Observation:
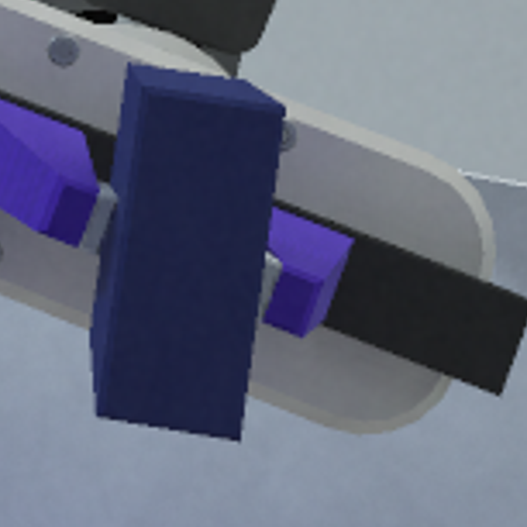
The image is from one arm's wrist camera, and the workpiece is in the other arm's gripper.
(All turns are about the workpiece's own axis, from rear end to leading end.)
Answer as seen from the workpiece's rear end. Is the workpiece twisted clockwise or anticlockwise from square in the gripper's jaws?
Clockwise
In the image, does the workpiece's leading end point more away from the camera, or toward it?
Toward
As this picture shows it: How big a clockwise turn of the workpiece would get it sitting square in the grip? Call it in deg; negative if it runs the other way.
13
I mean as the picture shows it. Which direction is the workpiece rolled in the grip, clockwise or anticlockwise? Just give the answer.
Anticlockwise
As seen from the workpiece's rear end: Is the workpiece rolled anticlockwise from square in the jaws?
No
